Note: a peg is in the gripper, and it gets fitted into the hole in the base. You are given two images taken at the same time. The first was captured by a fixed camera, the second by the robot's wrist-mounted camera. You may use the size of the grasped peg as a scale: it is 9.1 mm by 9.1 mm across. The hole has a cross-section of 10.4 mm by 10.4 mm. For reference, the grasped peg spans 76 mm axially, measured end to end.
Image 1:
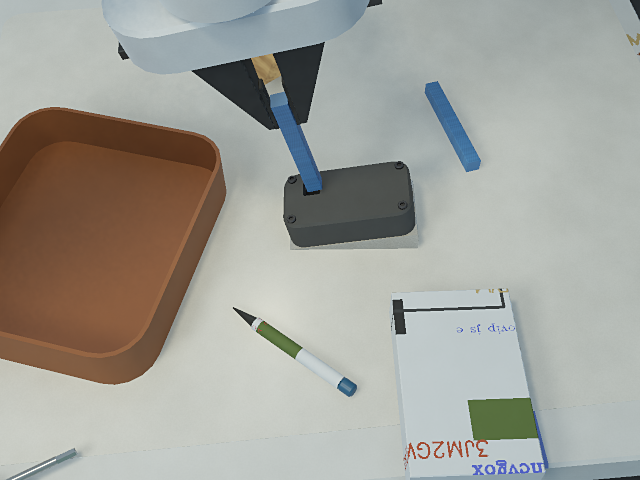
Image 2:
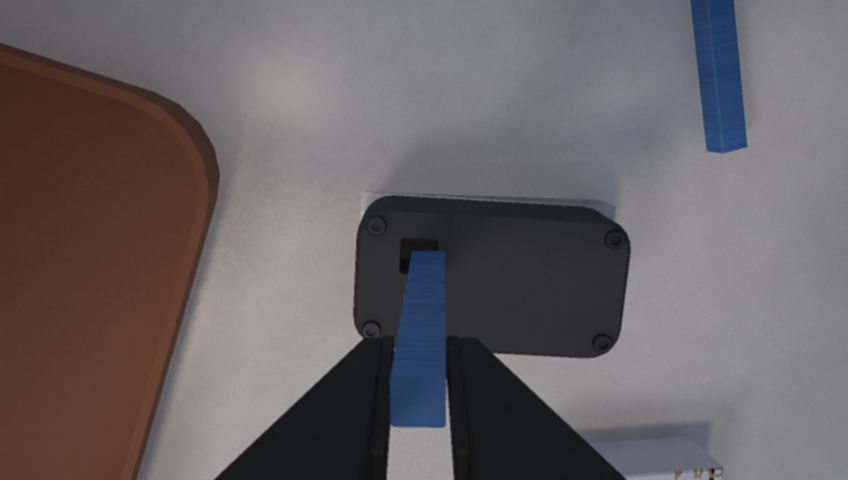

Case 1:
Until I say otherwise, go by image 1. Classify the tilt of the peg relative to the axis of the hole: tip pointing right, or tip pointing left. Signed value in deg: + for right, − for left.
3
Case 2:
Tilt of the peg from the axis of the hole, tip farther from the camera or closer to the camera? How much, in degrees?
farther, 2 degrees
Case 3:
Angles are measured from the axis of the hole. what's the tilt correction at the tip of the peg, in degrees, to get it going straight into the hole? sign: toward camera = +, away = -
+2°
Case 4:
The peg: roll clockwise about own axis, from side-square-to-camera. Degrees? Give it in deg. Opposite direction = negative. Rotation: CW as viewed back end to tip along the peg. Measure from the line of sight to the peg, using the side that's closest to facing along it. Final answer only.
14
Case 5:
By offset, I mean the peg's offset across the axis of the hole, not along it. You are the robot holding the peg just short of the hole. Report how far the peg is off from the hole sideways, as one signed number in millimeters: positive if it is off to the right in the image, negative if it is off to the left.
+2.3 mm
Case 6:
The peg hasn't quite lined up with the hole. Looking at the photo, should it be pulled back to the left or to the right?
It should be pulled back to the left.
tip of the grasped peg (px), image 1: (314, 184)
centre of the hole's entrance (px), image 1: (311, 188)
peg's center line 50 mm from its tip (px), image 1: (292, 131)
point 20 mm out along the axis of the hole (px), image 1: (304, 166)
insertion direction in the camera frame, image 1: [0.20, 0.57, 0.80]
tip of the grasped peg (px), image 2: (428, 267)
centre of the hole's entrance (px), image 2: (418, 256)
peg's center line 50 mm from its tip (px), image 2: (422, 340)
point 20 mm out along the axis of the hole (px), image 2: (419, 274)
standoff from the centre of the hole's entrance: 4.9 mm
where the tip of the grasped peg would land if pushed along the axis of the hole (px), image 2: (428, 263)
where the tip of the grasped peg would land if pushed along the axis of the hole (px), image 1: (316, 189)
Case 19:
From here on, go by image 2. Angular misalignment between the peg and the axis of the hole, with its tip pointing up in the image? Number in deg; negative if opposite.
3
